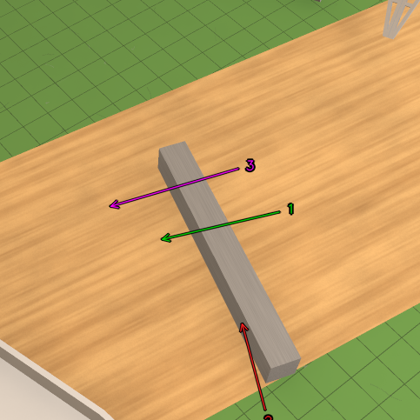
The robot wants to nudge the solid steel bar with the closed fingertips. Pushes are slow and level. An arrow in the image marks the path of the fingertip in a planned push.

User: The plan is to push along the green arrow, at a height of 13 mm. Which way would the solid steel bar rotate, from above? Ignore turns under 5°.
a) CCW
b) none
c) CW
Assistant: a
